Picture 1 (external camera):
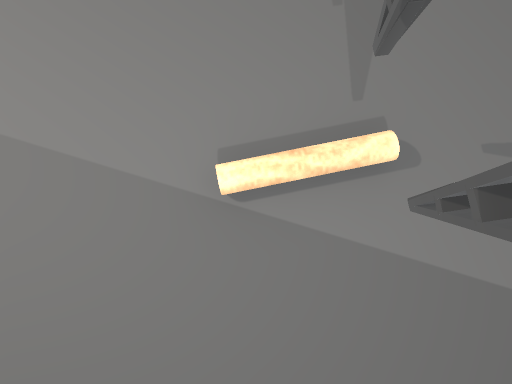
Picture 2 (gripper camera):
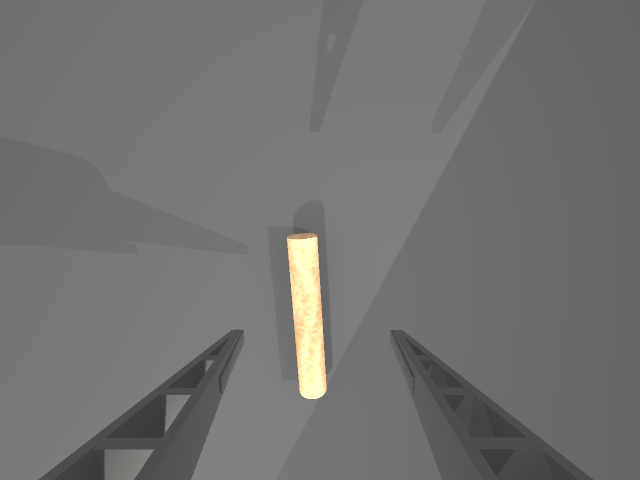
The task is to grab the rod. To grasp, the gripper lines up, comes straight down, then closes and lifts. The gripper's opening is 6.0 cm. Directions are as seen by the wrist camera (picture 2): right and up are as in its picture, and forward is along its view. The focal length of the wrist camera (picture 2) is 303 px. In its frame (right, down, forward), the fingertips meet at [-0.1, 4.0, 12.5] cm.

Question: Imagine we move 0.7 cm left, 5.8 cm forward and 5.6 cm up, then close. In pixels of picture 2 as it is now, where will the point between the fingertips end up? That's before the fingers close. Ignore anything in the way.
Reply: [306, 212]

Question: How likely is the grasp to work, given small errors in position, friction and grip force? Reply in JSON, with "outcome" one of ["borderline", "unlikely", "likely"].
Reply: {"outcome": "unlikely"}

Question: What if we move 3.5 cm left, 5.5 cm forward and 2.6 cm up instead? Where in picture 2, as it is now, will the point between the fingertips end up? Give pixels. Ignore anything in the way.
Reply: [259, 263]

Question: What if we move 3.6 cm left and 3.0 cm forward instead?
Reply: [248, 317]

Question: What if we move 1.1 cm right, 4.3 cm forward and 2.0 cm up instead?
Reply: [338, 275]

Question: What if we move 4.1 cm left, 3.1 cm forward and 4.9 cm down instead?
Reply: [237, 412]
